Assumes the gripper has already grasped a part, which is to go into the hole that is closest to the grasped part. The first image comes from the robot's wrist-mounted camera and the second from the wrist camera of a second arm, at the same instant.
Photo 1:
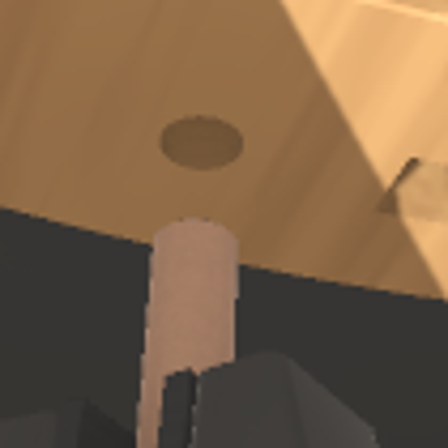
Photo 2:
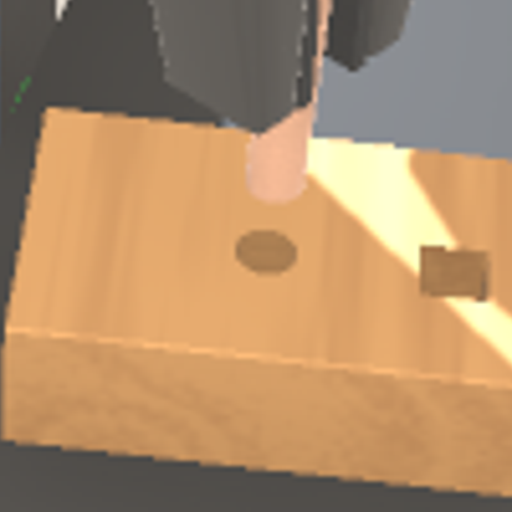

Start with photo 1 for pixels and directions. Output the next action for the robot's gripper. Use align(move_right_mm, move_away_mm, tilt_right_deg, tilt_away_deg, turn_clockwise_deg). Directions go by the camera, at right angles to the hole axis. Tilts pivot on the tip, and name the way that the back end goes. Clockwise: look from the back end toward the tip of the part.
align(0.1, 0.0, 0, 0, 0)
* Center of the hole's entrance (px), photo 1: (201, 143)
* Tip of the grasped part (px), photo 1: (195, 237)
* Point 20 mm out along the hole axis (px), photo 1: (192, 325)
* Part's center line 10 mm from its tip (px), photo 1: (190, 334)
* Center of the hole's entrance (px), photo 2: (266, 251)
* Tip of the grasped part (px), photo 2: (274, 186)
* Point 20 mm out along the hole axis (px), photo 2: (282, 129)
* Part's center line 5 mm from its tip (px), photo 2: (278, 155)
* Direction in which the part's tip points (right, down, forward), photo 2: [-0.09, 0.65, 0.76]
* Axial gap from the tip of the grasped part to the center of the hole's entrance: 10.9 mm
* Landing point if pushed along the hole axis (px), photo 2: (265, 251)
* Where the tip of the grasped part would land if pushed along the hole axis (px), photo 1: (200, 143)
